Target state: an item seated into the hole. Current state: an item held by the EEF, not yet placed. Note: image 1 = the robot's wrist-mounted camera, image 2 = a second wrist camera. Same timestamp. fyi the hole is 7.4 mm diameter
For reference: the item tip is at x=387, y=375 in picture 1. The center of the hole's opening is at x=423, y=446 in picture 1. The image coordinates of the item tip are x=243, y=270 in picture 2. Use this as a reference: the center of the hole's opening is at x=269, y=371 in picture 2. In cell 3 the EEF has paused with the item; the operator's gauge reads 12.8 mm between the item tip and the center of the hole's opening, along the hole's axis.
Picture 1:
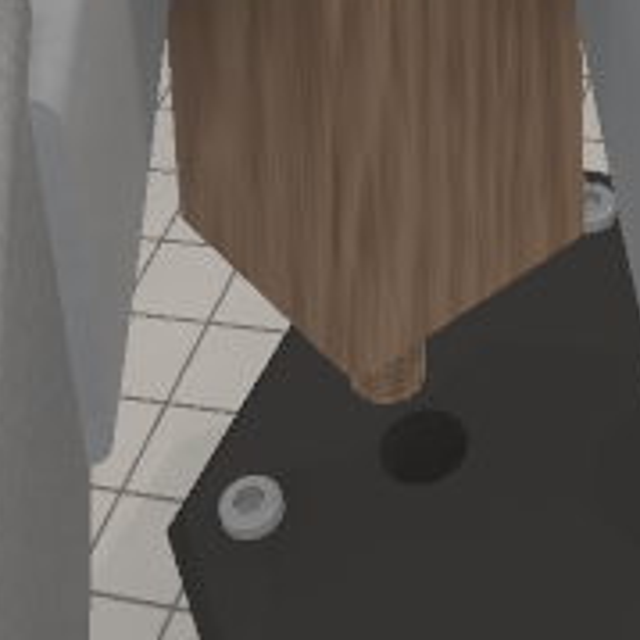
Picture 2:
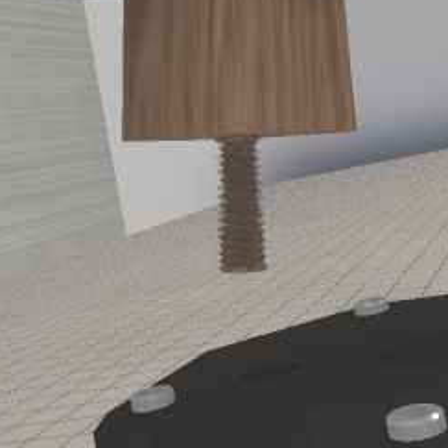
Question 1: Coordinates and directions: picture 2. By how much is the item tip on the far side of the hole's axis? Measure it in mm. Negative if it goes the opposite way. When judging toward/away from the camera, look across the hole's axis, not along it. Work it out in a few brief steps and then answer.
Picture 2: lower end at x=243, y=270, hole at x=269, y=371
Picture 1: lower end at x=387, y=375, hole at x=423, y=446
Let g be the gap along the axis, d the offset away from picture 2's camera, and s the offset to the right in picture 2
s ≈ -0.6 mm
In picture 2 it looks 11.7 mm out along the axis: 0.98 g + 0.22 d = 11.7
In picture 1 it looks 5.6 mm out along the axis: 0.65 g + 0.75 d - 0.13 s = 5.6
Solving: g = 12.8 mm, d = -3.7 mm
So: -3.7
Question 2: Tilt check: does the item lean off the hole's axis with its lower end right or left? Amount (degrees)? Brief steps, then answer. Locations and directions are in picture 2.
Lower end at x=243, y=270
30 mm back along its center line: x=233, y=22
If it were straight, that would be at x=194, y=27
The difference has a component of 39.1 px right
At about 7.96 px/mm, that's 39.1 / 7.96 = 4.9 mm
Its tail end leans asin(4.9 / 30) = 9° that way, so its lower end points left
So: Left, 9 deg
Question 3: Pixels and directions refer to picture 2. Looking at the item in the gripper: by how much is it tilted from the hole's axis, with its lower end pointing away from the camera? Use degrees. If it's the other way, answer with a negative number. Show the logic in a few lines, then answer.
If it were straight, the item would be seen about 83° from end-on
It's seen about 84° from end-on
Its tail end leans 84 - 83 = 1° away from the camera, so its lower end points towards the camera
So: -1
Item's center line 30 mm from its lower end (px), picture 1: x=373, y=61
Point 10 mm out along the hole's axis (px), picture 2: x=252, y=288
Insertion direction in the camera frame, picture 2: [0.20, 0.97, -0.16]
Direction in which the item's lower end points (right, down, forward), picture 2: [0.04, 0.98, -0.17]
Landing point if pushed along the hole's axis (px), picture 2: x=265, y=379
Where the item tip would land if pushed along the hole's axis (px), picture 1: x=418, y=485
